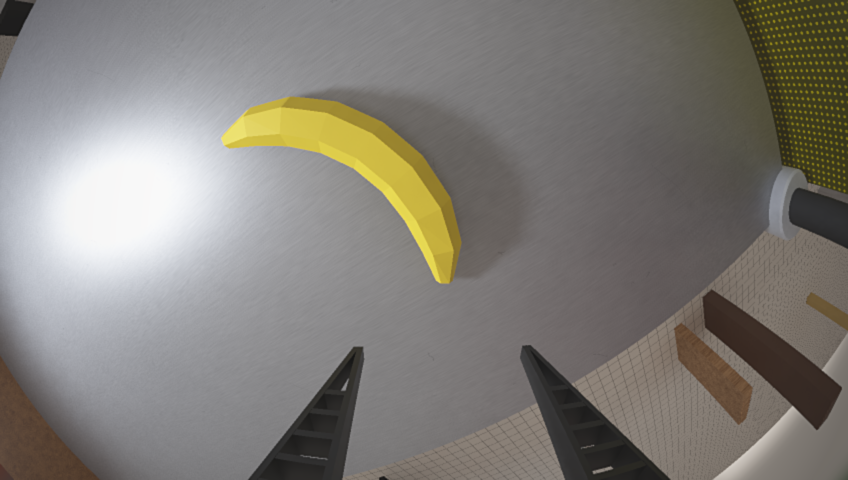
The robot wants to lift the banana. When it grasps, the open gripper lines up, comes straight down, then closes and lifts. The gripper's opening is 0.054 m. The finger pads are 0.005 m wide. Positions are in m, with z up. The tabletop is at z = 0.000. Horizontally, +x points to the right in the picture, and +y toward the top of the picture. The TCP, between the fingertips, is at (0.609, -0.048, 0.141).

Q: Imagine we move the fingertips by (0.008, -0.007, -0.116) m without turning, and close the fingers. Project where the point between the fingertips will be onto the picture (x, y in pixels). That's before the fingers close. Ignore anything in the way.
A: (442, 254)

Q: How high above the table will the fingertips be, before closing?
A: 0.025 m

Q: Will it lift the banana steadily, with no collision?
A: No

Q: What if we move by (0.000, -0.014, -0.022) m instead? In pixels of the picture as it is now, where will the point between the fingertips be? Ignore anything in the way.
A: (439, 347)

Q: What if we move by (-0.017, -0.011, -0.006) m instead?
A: (395, 369)

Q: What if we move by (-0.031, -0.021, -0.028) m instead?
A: (368, 353)

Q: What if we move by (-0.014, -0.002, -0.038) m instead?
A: (405, 306)

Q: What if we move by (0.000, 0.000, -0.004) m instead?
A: (443, 347)

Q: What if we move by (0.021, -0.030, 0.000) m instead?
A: (493, 411)

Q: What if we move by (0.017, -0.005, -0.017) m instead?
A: (483, 336)

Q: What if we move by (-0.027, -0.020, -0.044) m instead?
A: (380, 331)
